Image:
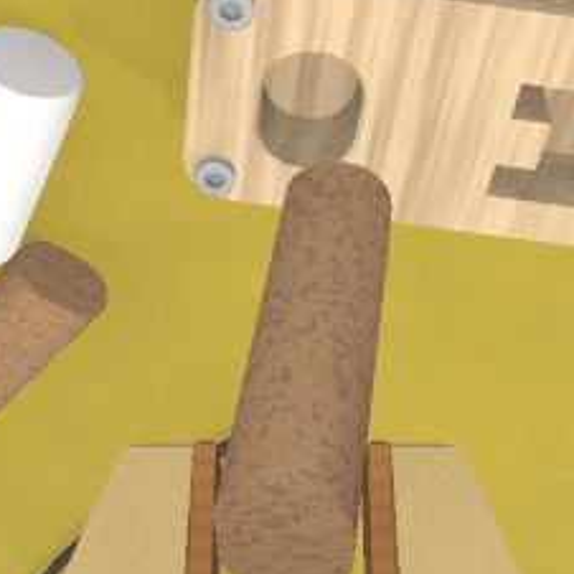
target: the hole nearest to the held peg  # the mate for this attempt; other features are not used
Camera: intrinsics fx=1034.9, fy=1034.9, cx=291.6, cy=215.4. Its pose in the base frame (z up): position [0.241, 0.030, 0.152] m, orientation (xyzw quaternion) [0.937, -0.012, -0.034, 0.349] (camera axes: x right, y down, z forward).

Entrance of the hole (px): (309, 115)
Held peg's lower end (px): (337, 219)
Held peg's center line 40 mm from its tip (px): (295, 468)
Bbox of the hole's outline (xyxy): [257, 55, 362, 170]
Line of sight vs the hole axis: 35°
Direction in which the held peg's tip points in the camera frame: [0.14, -0.67, 0.73]
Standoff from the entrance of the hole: 25.4 mm
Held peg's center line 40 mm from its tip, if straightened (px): (329, 466)
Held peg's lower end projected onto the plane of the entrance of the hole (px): (341, 111)
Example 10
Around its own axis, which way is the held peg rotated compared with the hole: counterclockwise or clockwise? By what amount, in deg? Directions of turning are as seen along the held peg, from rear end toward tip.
Counterclockwise, 7°
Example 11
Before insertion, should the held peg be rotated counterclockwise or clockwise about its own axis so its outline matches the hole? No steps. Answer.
Clockwise
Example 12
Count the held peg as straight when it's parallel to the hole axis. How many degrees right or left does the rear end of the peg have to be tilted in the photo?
5° right.
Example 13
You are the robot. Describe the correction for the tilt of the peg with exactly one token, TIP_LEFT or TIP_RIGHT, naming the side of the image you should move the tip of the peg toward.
TIP_LEFT
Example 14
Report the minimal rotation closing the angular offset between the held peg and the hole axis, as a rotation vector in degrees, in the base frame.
[-1, 5, 0]
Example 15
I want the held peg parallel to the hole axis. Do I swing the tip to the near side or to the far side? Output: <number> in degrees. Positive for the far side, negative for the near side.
1
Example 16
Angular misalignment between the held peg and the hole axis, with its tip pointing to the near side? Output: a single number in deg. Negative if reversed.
1
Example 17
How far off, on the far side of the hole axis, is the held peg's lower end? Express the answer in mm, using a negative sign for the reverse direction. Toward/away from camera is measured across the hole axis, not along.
-1.0
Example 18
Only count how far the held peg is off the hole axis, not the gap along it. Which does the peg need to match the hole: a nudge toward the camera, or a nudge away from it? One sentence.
It needs a nudge away from the camera.
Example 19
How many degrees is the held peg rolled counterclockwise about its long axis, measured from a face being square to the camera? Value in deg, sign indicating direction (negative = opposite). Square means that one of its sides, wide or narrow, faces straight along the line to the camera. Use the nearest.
5
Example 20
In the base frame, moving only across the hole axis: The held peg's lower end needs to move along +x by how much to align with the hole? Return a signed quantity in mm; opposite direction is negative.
-5.0
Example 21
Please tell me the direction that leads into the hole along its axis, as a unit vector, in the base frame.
[0.00, 0.00, -1.00]
